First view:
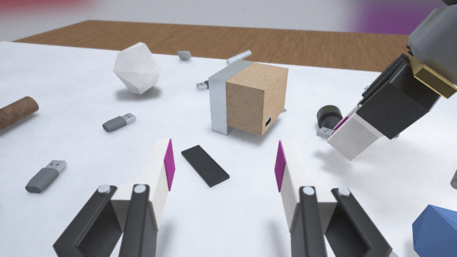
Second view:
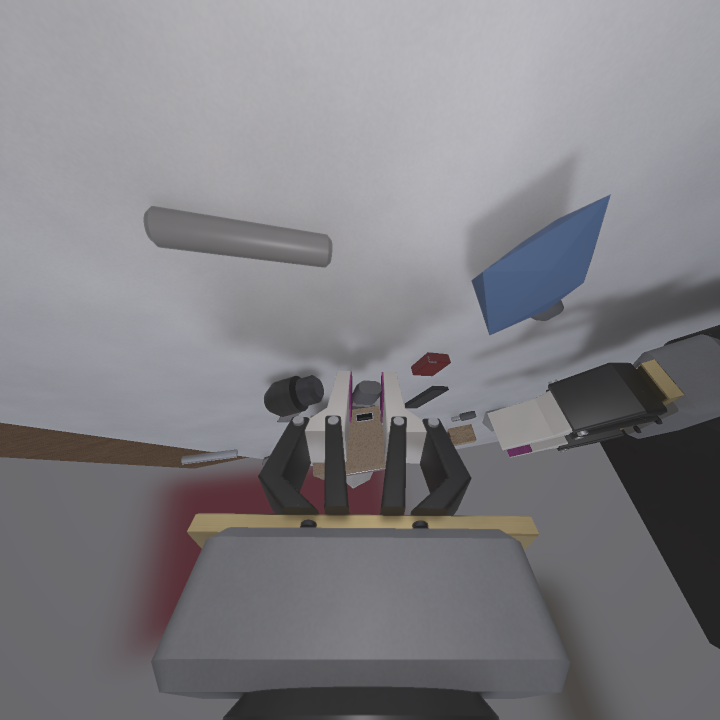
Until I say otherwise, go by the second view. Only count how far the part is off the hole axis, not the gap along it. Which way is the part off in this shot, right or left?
It's off to the left.

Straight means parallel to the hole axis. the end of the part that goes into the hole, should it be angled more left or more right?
right

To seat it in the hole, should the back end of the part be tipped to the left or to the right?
left

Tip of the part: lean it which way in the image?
Right

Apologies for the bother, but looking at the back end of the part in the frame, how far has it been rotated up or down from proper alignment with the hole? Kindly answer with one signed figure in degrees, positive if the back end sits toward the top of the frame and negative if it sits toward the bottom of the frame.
-2°

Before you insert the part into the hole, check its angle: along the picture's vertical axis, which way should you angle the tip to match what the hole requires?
Down

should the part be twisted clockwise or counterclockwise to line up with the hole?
counterclockwise

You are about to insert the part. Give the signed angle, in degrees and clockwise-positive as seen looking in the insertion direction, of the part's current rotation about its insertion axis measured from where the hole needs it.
+9°

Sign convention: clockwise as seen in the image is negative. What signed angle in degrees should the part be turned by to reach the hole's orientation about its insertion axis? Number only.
9

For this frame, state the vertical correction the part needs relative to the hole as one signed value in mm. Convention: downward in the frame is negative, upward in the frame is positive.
+3.3 mm

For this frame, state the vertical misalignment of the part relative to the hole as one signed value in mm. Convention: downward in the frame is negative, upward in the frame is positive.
-3.3 mm

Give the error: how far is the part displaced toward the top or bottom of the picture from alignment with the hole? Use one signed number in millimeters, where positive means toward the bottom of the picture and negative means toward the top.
+3.3 mm
